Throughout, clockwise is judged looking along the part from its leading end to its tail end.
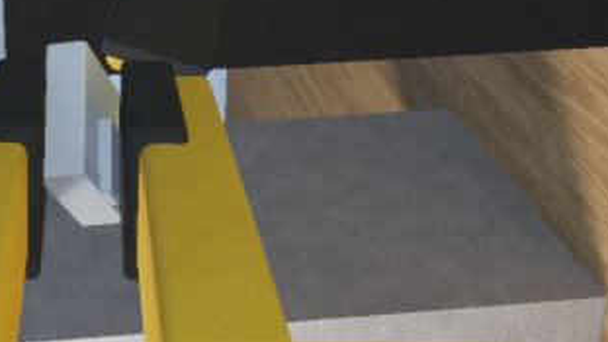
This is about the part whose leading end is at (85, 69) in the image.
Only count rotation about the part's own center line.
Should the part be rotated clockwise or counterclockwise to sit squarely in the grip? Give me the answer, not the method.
counterclockwise
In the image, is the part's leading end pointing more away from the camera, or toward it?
away
